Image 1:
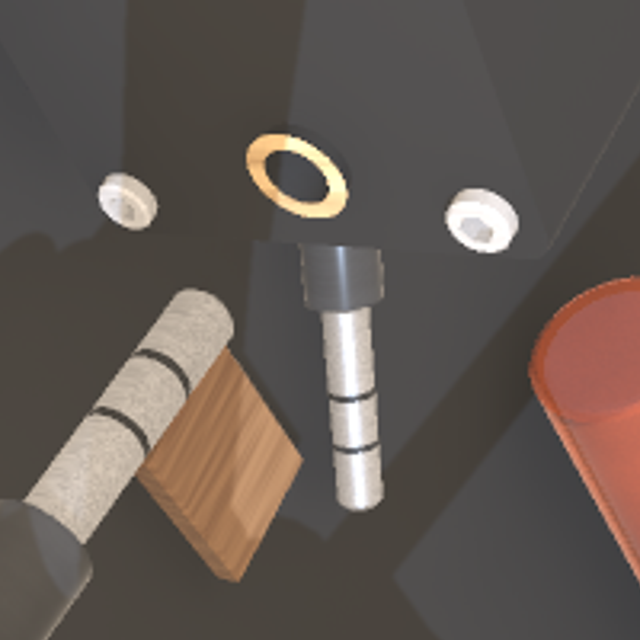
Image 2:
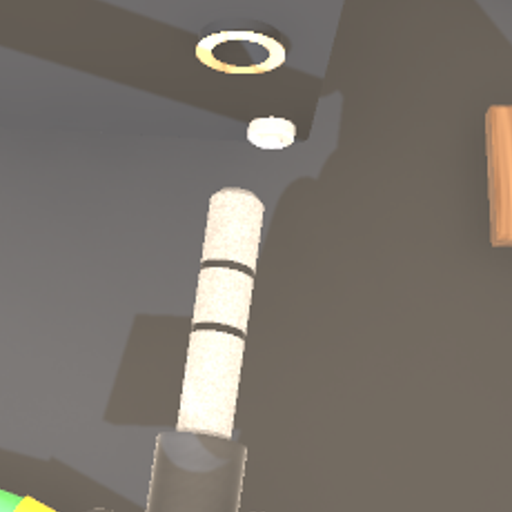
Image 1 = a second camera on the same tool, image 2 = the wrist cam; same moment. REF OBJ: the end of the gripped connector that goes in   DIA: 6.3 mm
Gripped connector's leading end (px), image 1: (208, 309)
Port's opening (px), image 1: (296, 177)
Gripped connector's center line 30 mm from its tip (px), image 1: (39, 543)
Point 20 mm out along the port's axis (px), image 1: (196, 337)
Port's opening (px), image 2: (240, 53)
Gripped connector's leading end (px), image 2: (238, 195)
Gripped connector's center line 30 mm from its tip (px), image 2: (202, 442)
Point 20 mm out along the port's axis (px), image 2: (238, 221)
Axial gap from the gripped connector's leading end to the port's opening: 16.7 mm
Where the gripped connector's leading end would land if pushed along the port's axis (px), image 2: (240, 55)
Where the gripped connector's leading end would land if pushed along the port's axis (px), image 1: (291, 176)
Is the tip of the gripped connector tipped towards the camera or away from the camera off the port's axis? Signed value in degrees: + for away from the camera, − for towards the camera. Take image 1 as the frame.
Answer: 7
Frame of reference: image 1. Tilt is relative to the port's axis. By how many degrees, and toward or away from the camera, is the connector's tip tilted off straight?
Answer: 7 degrees, away from the camera.
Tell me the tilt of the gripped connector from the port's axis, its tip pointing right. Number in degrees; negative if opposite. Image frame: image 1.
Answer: 3
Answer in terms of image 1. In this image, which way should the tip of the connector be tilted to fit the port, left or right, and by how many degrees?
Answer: Left, 3 degrees
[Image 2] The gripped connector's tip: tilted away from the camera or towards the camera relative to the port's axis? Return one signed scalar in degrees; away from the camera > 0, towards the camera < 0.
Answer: 3
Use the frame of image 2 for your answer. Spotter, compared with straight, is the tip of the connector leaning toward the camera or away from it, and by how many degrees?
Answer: Away from the camera, 3°
